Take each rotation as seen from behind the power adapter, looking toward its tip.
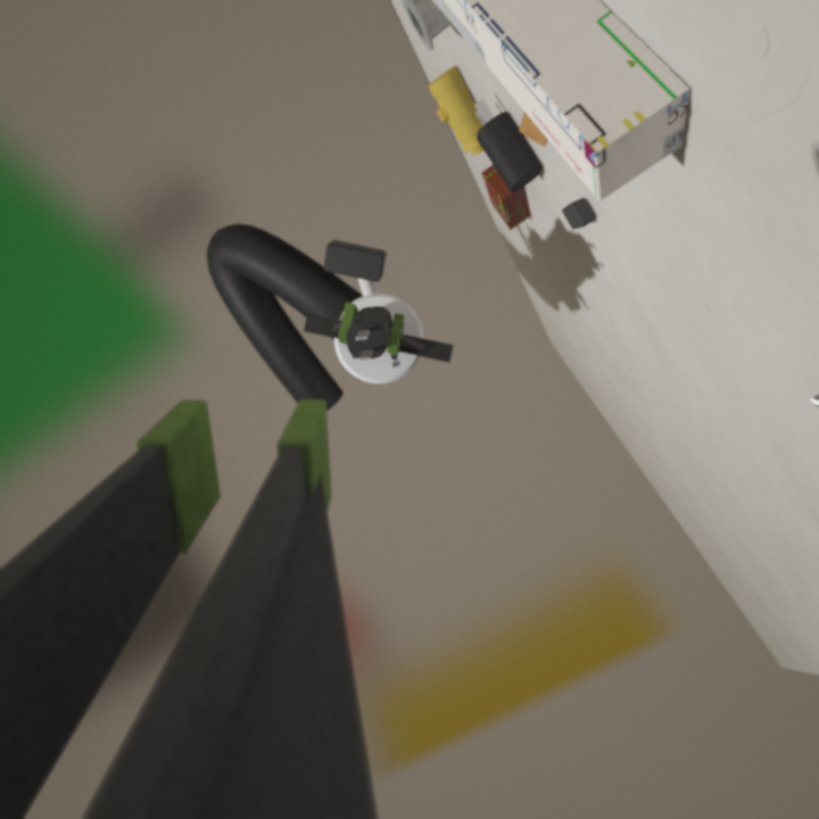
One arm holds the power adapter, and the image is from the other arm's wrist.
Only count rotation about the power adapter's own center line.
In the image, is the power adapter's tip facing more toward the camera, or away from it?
Toward

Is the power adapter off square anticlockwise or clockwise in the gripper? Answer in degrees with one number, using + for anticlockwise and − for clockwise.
-17
